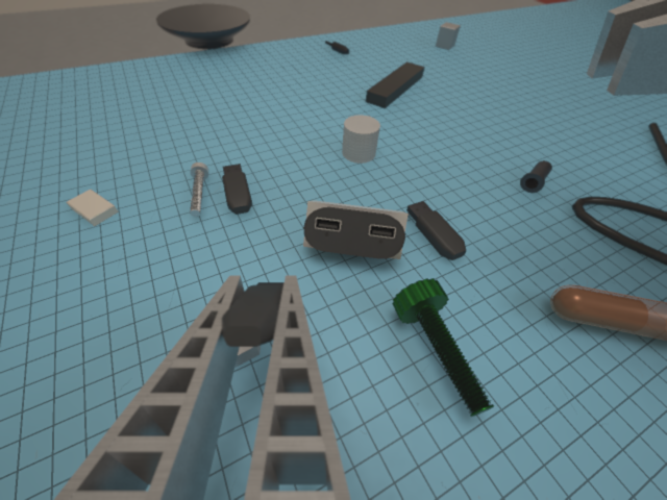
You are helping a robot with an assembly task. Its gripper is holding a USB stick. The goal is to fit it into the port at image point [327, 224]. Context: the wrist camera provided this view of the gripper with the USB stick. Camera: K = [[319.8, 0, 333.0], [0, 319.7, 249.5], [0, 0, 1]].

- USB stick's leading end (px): [273, 287]
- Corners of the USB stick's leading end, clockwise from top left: [258, 282], [288, 282], [289, 293], [258, 293]
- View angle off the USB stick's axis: 20°
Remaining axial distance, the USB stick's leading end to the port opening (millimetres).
Can't tell exactly from nearly end-on: roughly 29 to 47 mm. A side view would settle it.
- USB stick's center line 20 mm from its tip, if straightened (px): [257, 304]
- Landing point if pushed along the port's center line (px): [295, 264]
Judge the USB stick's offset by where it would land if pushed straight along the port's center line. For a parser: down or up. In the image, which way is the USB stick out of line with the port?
down
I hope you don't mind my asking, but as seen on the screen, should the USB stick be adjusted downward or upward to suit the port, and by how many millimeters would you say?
Upward, 21 mm
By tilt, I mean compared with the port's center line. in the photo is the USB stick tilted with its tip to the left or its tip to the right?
left
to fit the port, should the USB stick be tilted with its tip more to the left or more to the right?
right
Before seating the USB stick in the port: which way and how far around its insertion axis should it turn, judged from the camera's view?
clockwise 7°
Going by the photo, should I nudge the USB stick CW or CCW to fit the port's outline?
Nudge it 7° CW.
